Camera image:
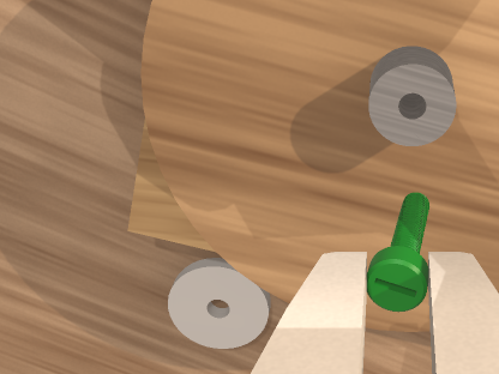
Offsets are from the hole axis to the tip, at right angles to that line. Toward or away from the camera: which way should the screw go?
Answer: Toward the camera
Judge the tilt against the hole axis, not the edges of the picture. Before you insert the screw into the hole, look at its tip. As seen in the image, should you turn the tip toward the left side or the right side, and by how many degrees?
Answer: The left side, 8 degrees
